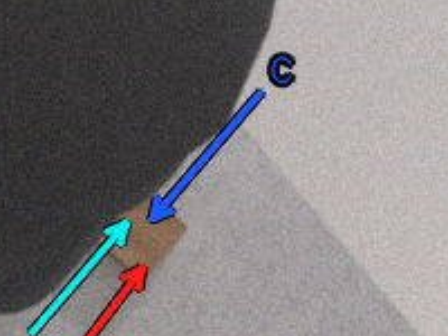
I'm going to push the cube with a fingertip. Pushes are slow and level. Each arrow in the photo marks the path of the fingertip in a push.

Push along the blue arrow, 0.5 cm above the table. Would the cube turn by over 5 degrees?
No.
